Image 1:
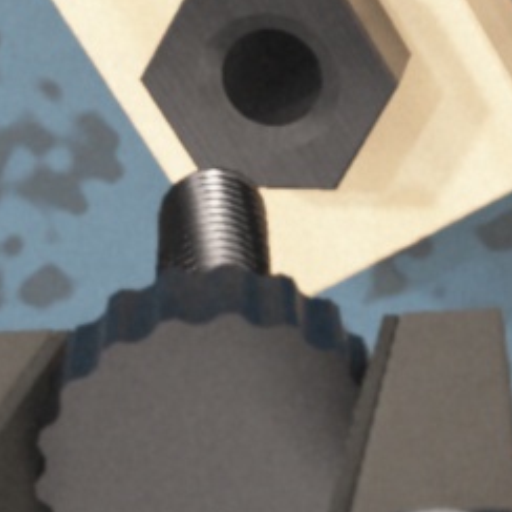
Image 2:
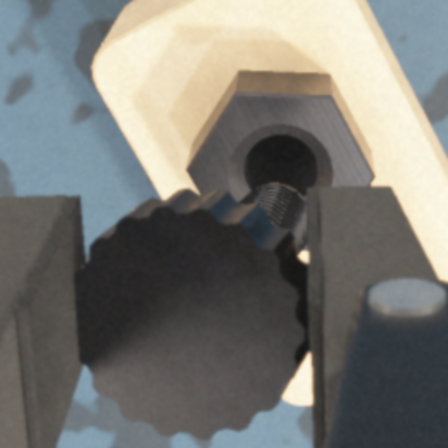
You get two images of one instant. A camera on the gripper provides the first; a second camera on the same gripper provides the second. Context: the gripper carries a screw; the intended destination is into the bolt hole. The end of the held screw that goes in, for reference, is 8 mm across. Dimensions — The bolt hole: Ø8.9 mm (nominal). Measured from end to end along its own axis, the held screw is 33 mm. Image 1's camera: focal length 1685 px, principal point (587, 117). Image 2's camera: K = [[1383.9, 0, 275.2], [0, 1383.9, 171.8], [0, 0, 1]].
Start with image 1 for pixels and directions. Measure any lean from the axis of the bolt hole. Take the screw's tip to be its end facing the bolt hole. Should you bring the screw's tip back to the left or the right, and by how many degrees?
The right, 12°
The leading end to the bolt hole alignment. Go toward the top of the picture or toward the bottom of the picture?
up
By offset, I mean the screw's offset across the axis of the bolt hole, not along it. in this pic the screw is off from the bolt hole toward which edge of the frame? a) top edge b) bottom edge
b
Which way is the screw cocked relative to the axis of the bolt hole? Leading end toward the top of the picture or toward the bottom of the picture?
up
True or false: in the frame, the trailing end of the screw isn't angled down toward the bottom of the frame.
False
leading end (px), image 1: (213, 214)
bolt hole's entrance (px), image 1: (268, 83)
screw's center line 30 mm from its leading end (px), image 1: (216, 437)
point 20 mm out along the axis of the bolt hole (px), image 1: (219, 155)
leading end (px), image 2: (276, 220)
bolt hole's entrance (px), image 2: (280, 174)
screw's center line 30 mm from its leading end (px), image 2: (194, 312)
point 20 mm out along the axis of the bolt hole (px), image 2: (278, 234)
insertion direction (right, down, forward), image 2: [0.01, -0.31, 0.95]
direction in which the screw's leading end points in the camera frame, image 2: [0.22, -0.21, 0.95]
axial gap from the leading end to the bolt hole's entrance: 24 mm
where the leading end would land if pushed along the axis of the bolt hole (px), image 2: (279, 149)
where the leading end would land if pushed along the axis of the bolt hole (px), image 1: (272, 118)
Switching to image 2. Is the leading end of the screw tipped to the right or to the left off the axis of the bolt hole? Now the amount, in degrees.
right, 12°
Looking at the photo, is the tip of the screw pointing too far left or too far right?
It's pointing too far right.
